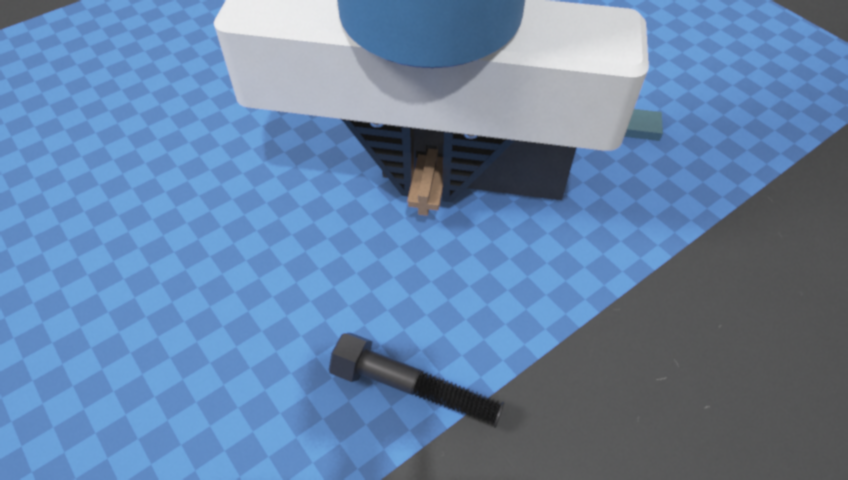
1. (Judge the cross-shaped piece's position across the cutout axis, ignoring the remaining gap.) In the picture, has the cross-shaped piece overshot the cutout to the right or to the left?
It has overshot to the right.
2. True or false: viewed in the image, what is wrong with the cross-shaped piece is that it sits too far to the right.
True
